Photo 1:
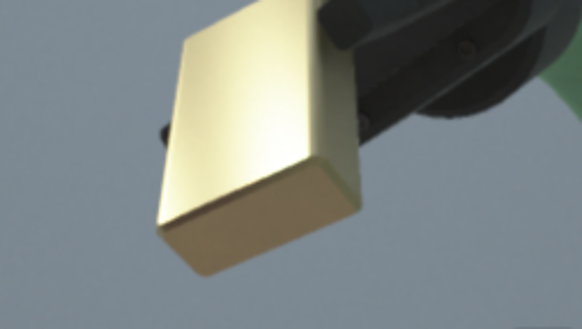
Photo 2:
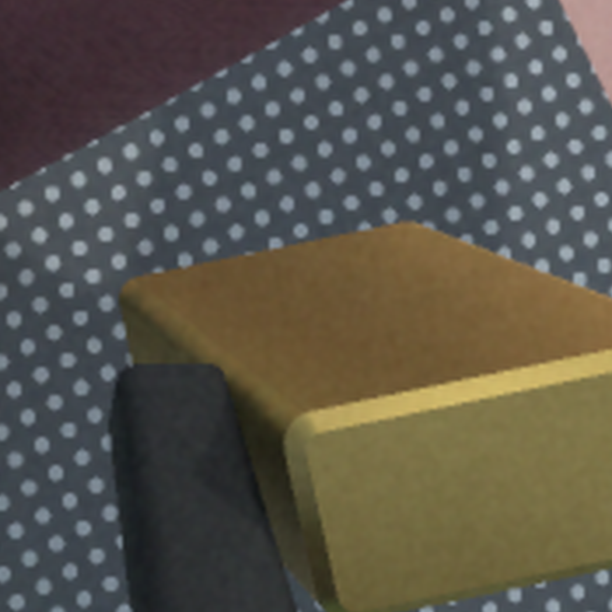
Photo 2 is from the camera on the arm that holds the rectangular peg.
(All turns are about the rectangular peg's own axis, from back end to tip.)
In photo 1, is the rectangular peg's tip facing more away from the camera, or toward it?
Toward
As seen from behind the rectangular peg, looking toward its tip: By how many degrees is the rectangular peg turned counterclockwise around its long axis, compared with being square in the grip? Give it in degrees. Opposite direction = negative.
11
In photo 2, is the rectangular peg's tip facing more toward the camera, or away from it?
Away
